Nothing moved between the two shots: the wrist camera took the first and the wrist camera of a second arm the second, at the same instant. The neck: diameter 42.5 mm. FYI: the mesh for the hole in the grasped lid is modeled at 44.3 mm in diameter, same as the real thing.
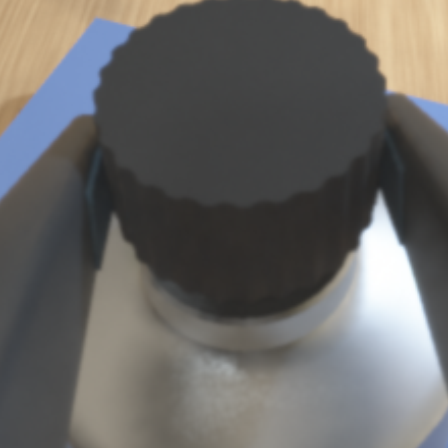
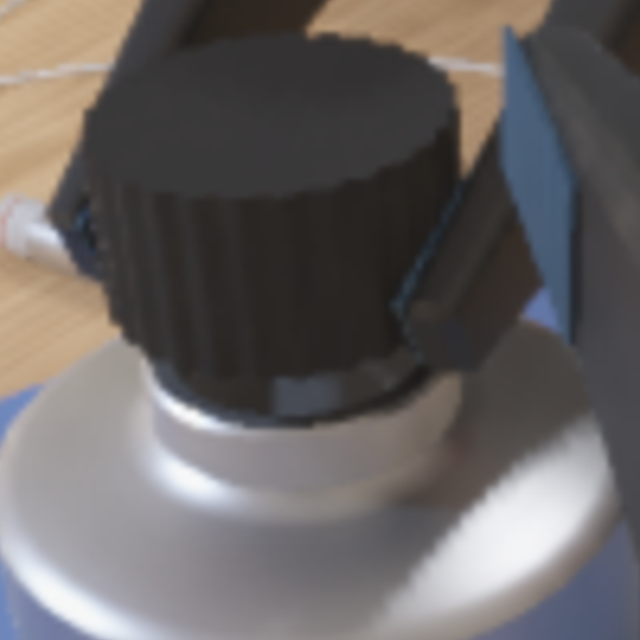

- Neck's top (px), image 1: [247, 220]
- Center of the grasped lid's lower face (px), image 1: [246, 183]
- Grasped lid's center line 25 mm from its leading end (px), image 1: [240, 87]
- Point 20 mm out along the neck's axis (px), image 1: [242, 151]
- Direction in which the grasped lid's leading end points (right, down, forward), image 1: [0.01, 0.75, 0.66]
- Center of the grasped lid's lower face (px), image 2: [287, 280]
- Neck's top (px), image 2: [299, 341]
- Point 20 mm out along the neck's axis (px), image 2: [285, 212]
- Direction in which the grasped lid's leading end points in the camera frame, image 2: [0.09, 0.95, 0.31]
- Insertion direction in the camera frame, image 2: [0.09, 0.95, 0.32]
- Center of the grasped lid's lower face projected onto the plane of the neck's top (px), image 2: [294, 344]
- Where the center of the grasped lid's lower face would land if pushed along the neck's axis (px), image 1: [248, 216]

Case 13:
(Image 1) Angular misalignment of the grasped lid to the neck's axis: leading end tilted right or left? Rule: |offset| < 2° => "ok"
ok

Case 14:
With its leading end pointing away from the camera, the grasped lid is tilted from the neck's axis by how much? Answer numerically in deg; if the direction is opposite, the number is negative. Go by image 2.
0
